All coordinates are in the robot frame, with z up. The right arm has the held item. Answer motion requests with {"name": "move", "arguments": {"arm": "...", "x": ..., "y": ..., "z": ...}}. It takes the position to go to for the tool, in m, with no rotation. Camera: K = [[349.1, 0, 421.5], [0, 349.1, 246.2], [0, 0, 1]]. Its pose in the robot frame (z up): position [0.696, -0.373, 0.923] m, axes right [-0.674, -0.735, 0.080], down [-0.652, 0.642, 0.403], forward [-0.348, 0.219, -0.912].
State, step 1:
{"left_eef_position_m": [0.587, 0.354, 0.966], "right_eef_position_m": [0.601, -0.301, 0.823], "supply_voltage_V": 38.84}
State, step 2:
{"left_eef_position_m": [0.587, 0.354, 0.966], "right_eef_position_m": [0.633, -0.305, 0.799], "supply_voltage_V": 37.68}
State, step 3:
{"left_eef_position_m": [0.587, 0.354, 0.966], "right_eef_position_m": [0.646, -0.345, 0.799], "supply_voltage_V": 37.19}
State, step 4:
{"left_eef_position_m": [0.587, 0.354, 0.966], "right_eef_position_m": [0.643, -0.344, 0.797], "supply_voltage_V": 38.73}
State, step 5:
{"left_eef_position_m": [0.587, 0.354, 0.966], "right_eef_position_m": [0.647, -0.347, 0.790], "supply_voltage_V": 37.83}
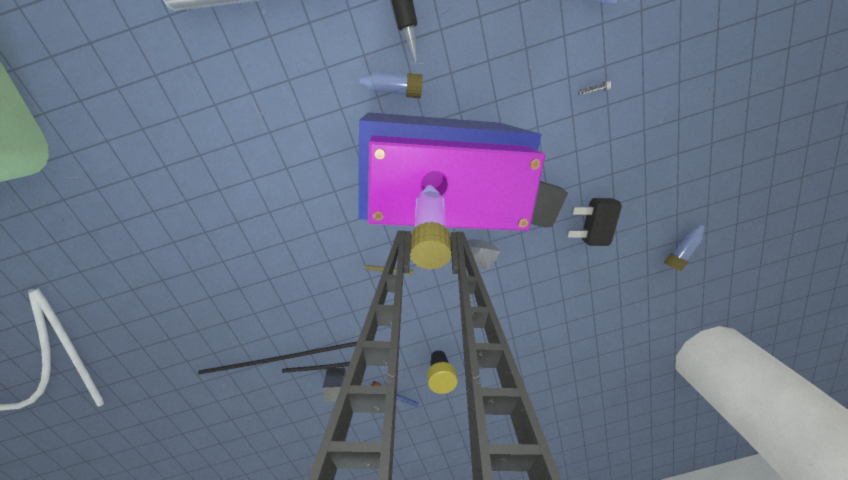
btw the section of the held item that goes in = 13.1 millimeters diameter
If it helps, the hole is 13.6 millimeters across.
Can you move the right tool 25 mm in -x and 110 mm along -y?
{"name": "move", "arguments": {"arm": "right", "x": 0.622, "y": -0.457, "z": 0.790}}
